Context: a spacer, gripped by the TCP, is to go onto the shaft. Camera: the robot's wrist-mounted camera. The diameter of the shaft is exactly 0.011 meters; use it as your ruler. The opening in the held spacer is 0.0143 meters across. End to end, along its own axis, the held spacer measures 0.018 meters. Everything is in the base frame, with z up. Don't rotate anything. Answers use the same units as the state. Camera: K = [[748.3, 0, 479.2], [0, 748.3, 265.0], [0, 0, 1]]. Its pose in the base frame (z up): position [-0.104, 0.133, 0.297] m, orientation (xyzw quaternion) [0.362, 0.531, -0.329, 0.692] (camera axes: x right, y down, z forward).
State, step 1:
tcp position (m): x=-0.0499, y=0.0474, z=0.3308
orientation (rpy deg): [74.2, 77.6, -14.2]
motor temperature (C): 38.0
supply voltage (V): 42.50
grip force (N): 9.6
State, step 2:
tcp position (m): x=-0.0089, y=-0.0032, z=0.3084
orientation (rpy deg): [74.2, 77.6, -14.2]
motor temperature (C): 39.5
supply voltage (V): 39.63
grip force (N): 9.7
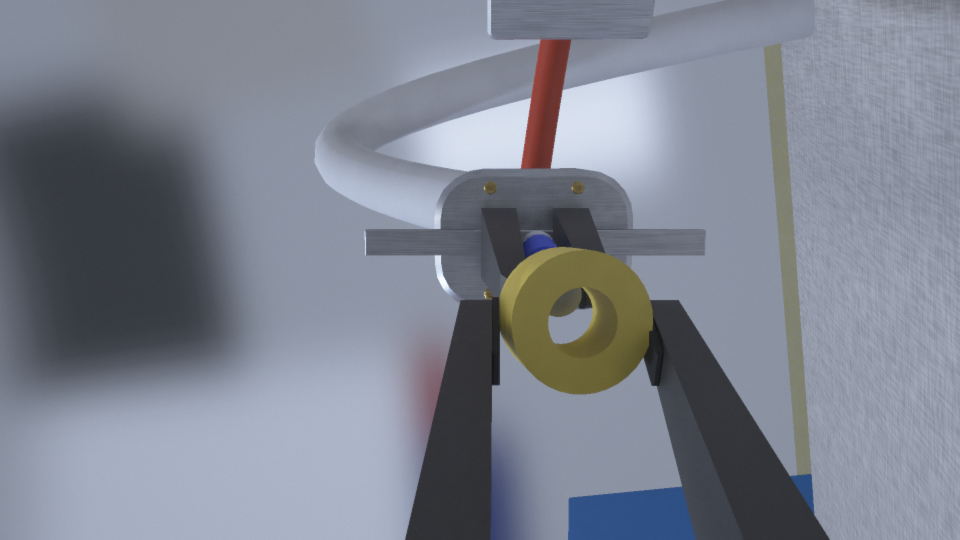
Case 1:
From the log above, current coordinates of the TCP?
x=-0.0089, y=-0.0032, z=0.3084
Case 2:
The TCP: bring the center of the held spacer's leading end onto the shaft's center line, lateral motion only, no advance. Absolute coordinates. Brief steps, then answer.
Now at x=-0.0089, y=-0.0032, z=0.3084
Move by x=-0.0012, y=-0.0006, z=-0.0007
x: -0.0089 - 0.0012 = -0.0101
y: -0.0032 - 0.0006 = -0.0038
z: 0.3084 - 0.0007 = 0.3077
So: x=-0.0101, y=-0.0038, z=0.3077
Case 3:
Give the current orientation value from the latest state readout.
[74.2, 77.6, -14.2]
